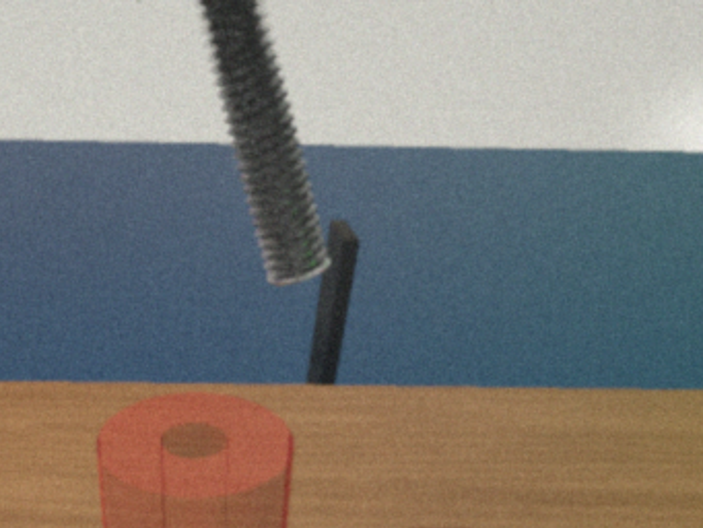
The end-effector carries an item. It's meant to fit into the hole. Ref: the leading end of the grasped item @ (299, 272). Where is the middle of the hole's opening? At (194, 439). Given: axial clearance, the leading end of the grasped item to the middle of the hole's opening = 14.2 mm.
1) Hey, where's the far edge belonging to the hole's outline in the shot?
(196, 422)
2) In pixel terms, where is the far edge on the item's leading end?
(298, 263)
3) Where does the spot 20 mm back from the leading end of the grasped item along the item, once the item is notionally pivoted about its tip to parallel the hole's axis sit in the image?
(318, 27)
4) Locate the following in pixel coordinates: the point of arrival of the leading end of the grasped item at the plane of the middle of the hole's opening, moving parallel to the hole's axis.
(288, 405)
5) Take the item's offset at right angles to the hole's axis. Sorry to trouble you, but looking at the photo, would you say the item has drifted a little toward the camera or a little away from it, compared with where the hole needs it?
away
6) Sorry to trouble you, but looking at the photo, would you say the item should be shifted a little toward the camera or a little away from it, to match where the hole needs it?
toward
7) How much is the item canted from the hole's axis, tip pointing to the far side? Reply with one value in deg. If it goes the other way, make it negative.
-3
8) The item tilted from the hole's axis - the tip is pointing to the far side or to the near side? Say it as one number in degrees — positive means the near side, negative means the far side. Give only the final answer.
3
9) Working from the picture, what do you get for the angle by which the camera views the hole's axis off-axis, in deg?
58 degrees
